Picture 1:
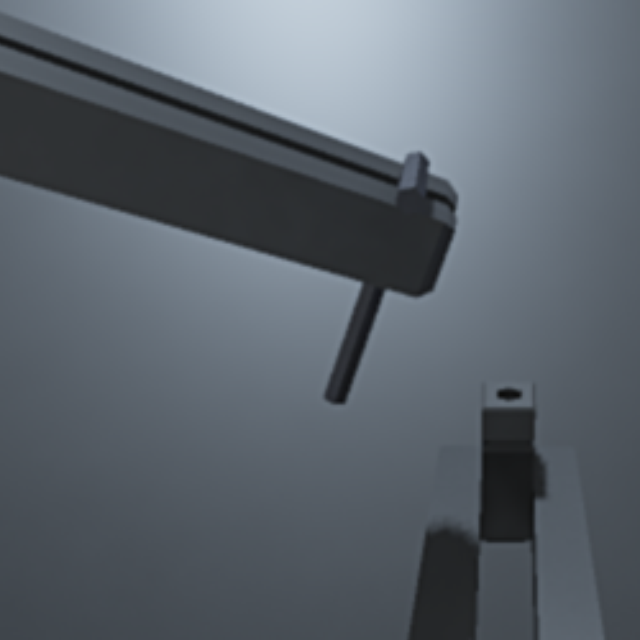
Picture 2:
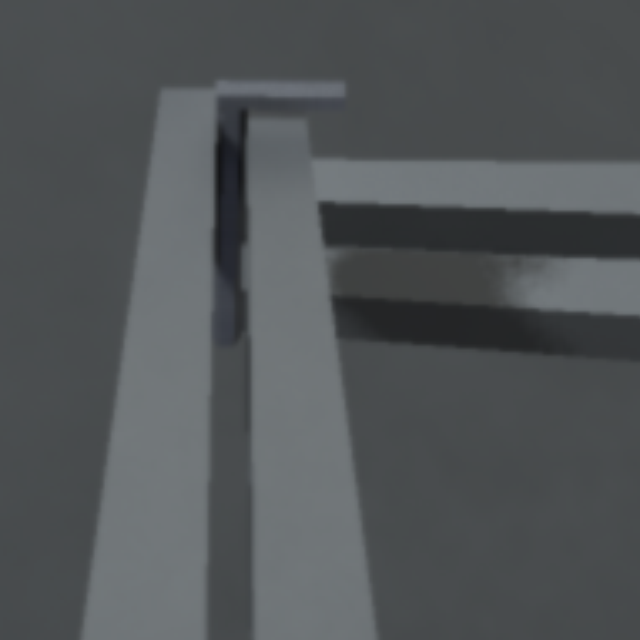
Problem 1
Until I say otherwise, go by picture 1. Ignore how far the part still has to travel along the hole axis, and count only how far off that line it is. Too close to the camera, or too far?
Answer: Too close.
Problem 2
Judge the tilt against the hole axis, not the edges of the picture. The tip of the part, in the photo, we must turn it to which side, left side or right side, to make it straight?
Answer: right
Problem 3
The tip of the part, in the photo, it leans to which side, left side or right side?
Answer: left
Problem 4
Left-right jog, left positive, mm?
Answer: -23.8 mm
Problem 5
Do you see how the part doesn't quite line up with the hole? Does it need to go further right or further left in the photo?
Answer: It needs to go further right.
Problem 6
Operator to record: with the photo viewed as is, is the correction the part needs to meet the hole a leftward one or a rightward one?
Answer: Rightward
